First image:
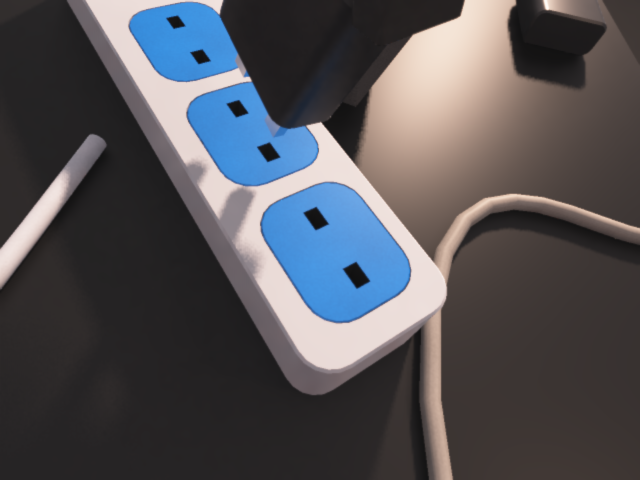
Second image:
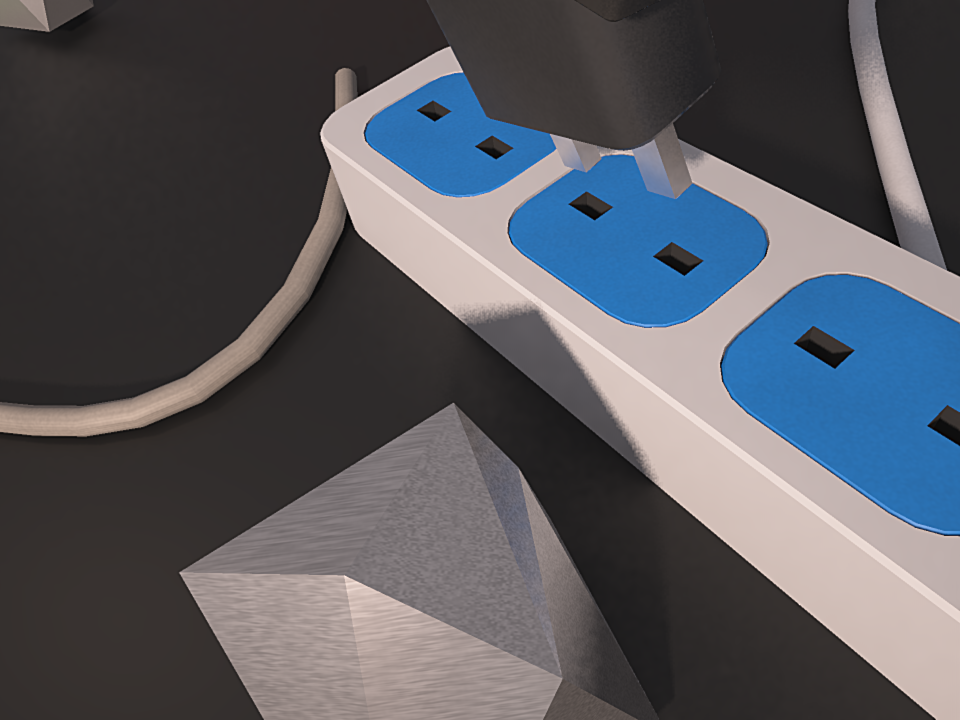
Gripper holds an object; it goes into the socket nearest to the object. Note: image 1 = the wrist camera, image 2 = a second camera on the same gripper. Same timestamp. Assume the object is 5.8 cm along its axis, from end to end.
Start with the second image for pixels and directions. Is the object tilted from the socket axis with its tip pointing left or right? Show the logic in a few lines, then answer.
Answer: Tip at [624, 176]
30 mm back along its center line: [559, 14]
If it were straight, that would be at [623, 6]
The difference has a component of 65.2 px left
At about 7.02 px/mm, that's 65.2 / 7.02 = 9.3 mm
Its tail end leans asin(9.3 / 30) = 18° that way, so its tip points right
Answer: Right
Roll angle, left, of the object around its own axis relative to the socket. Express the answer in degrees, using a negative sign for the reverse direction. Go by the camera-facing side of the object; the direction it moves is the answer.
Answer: +1
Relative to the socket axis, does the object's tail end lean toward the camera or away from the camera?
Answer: Away
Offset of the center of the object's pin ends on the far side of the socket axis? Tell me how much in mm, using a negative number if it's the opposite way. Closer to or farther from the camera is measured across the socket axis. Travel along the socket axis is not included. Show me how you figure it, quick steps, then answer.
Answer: The second image: tip at [624, 176], socket at [632, 230]
The first image: tip at [258, 98], socket at [252, 129]
Let g be the gap along the axis, d the offset away from the second image's camera, and s the offset to the right in the second image
s ≈ -1.4 mm
In the second image it looks 9.4 mm out along the axis: 0.73 g + 0.68 d = 9.4
In the first image it looks 9.6 mm out along the axis: 0.7 g - 0.69 d + 0.21 s = 9.6
Solving: g = 13.5 mm, d = -0.7 mm
Answer: -0.7
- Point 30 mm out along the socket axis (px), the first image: [255, 53]
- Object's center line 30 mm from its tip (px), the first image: [294, 28]
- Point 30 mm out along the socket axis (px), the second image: [633, 87]
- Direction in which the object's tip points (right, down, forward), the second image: [0.44, 0.64, 0.63]
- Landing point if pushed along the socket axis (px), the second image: [624, 234]
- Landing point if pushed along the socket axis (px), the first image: [257, 129]
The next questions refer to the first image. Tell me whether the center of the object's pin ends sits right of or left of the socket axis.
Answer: Right
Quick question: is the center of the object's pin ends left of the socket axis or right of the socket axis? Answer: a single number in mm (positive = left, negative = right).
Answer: -1.6
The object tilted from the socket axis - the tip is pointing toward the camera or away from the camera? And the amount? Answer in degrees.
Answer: Away, 9°
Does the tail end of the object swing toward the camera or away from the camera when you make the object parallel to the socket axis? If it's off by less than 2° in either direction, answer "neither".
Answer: Away
